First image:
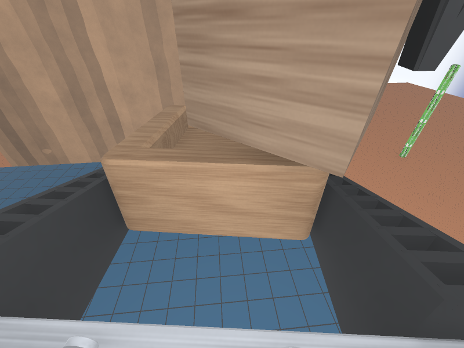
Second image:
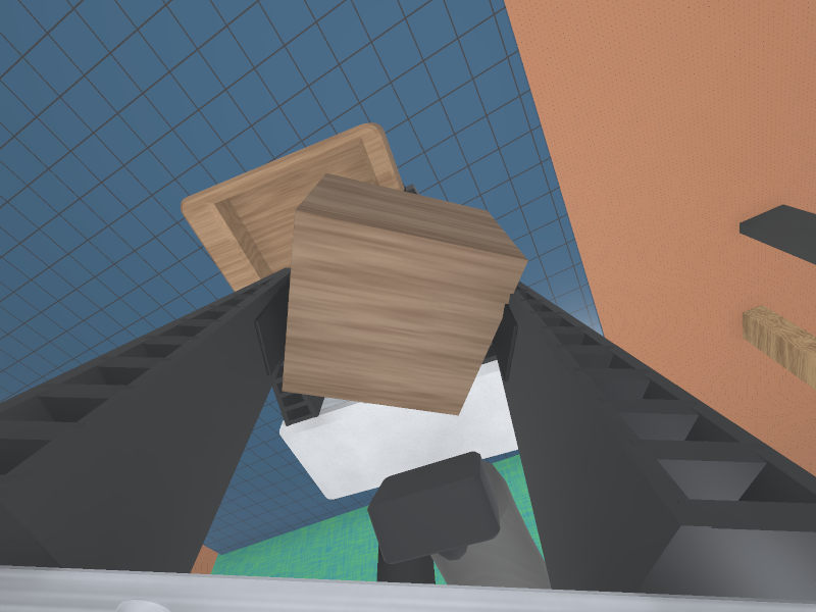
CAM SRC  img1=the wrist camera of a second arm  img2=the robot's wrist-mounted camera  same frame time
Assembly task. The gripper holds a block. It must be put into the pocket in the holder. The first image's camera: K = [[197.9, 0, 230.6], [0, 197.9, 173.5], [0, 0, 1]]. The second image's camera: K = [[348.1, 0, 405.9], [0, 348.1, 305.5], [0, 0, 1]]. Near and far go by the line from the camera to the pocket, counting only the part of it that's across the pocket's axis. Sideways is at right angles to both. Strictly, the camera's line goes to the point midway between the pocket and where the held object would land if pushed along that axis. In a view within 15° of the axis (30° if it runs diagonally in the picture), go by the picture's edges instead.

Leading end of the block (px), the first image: (285, 120)
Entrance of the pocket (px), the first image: (228, 122)
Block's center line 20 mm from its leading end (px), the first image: (295, 64)
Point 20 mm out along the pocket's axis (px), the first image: (228, 77)
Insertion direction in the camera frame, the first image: [0.00, 0.84, 0.54]
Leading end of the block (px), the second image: (392, 266)
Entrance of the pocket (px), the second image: (319, 250)
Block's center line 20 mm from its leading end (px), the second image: (392, 292)
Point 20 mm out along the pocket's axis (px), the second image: (307, 270)
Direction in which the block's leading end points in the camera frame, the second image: [-0.04, -0.52, 0.85]
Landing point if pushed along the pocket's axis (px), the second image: (392, 260)
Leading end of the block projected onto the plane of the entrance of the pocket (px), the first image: (283, 134)

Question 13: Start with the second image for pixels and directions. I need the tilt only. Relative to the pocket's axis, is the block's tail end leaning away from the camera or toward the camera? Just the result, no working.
Away

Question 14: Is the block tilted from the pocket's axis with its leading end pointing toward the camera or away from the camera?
Toward

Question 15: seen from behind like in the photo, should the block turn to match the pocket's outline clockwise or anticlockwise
anticlockwise

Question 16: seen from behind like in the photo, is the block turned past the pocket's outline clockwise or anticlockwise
clockwise

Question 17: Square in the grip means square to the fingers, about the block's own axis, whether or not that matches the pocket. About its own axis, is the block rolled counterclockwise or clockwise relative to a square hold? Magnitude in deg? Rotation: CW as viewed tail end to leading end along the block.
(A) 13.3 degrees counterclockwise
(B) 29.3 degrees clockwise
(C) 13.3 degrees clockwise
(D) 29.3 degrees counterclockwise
C

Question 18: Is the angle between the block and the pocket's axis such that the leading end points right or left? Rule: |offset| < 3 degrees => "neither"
neither

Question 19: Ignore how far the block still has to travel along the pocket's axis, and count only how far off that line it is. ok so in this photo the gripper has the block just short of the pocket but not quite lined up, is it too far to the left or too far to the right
too far to the right

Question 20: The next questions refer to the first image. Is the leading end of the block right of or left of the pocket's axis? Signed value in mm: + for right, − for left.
25.4

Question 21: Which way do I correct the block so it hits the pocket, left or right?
left
